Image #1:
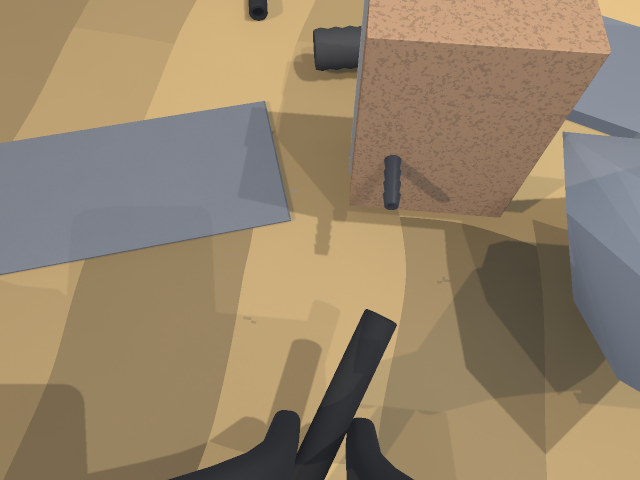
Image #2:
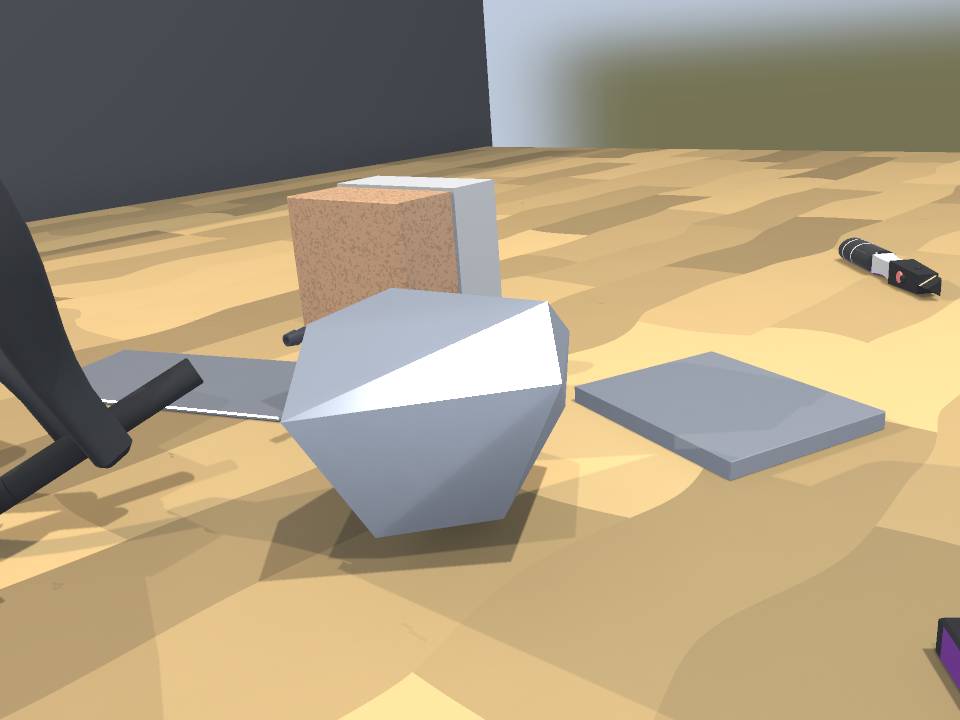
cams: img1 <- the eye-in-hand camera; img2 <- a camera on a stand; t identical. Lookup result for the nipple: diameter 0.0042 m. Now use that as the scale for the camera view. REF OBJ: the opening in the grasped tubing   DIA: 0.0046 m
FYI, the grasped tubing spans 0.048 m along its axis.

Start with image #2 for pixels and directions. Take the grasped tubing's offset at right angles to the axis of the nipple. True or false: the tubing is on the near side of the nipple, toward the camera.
False
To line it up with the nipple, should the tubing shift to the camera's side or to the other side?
the camera's side
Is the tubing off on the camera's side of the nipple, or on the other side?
the other side
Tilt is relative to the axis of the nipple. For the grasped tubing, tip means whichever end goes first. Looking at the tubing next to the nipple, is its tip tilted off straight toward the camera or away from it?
Its tip is tilted off toward the camera.
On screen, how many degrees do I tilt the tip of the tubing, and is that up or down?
15°, down
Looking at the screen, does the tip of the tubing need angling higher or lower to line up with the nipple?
Lower
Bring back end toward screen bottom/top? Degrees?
Toward screen top, 15°
